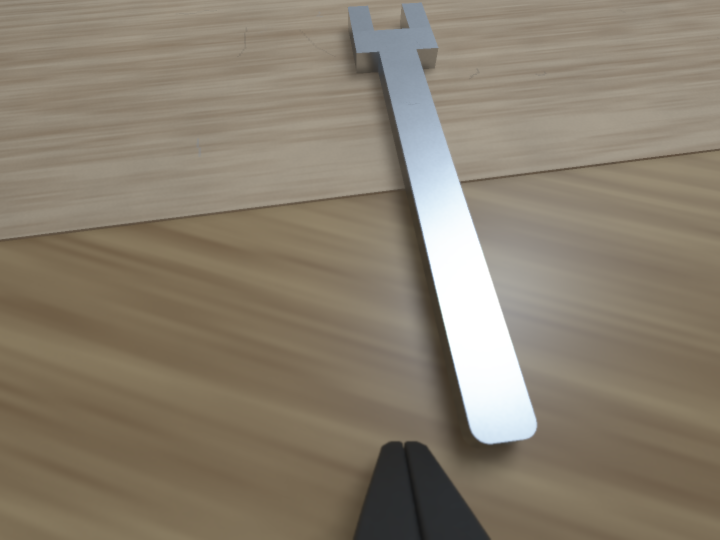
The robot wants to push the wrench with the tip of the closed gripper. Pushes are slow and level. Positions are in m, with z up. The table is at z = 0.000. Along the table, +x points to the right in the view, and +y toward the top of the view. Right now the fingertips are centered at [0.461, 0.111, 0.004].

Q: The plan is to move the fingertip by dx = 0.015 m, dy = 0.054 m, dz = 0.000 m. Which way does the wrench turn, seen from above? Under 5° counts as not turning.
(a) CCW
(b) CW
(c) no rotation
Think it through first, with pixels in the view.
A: The push goes from [403, 447] to [446, 242].
In the view, it goes mostly up.
The center of mass is at [419, 141].
The push's line passes right of the center of mass.
Pushing up, right of the center of mass, turns it counterclockwise.
Answer: a

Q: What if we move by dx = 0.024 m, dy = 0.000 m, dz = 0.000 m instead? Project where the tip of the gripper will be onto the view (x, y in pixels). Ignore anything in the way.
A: [514, 447]
